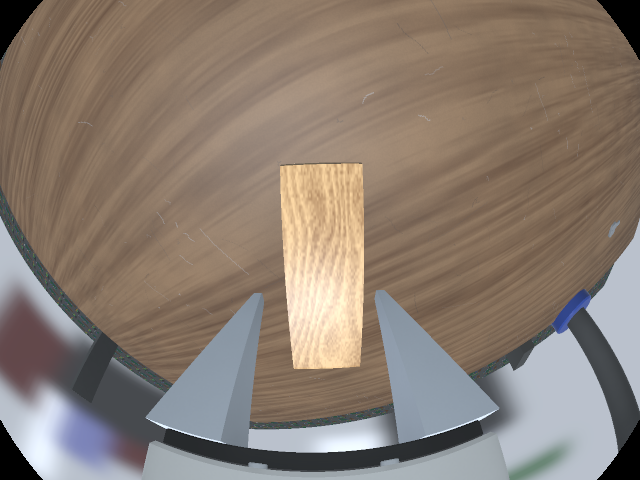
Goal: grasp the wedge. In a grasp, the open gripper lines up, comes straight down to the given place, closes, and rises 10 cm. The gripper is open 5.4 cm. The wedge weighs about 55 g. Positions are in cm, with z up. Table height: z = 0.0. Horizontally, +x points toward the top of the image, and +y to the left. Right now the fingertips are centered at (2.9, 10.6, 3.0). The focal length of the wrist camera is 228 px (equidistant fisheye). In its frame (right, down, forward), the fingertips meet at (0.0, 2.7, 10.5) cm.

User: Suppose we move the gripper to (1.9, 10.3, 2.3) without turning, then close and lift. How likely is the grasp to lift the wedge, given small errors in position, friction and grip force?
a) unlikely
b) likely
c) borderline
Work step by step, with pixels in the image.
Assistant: Open fingertips: (274, 299) and (375, 297)
Their height above the table: 2.3 cm
Way in: clear.
The fingers overlap it by 1.0 cm from their tips.
Width at the pads: 3.6 cm
Once gripped, the pads press on it head-on.
Weight: about 55 g
Center of mass: (324, 289), 0.1 cm horizontally from the middle of where it's gripped
The pads can hold that.
Answer: b
